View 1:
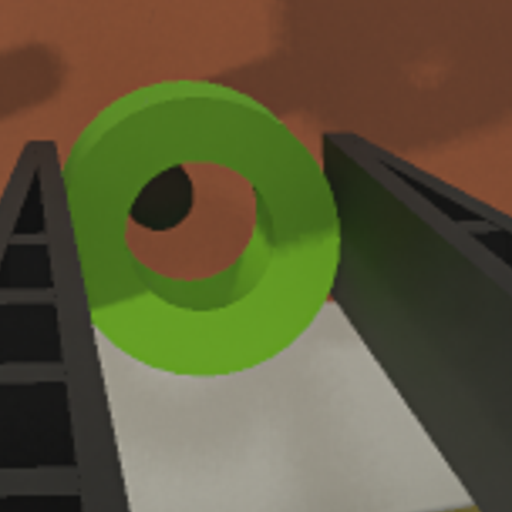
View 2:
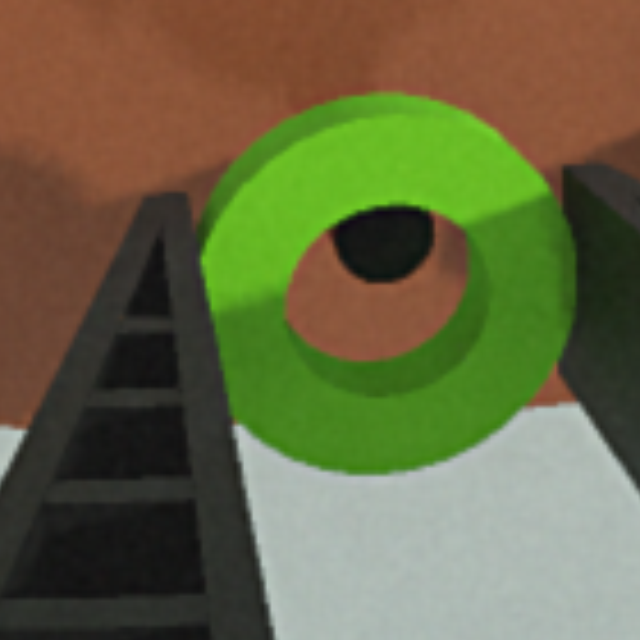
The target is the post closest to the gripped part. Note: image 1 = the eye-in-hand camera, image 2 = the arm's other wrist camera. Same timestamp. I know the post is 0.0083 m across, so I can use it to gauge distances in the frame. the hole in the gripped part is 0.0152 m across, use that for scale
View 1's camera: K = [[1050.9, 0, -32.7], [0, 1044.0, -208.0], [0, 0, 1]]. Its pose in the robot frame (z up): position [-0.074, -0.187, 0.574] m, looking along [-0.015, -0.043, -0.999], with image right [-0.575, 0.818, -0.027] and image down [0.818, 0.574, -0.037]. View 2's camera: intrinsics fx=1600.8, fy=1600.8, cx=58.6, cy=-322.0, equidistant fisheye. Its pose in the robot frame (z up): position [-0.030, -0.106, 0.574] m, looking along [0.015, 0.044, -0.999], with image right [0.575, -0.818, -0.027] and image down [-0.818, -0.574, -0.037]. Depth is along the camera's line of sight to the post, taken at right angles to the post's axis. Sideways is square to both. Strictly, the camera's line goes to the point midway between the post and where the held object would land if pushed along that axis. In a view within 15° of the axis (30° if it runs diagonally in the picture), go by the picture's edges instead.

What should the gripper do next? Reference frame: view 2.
It's lined up and straight, so push it straight on.

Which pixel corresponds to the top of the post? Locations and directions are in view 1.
(158, 194)

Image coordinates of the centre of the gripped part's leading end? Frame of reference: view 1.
(186, 210)

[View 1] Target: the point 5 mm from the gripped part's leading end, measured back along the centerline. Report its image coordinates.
(195, 227)

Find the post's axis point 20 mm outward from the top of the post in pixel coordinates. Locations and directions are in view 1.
(190, 266)

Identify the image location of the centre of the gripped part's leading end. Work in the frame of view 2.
(372, 270)

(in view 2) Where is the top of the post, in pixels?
(385, 236)

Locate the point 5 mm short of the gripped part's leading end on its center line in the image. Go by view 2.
(383, 292)

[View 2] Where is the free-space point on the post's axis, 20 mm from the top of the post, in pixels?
(433, 322)

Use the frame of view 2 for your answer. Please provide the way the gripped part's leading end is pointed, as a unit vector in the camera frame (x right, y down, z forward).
[0.03, 0.04, 1.00]

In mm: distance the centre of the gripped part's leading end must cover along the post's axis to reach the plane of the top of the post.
6.7 mm

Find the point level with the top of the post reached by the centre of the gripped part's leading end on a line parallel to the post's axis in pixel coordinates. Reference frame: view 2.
(359, 244)

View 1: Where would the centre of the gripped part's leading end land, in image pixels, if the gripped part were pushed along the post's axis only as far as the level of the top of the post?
(176, 189)
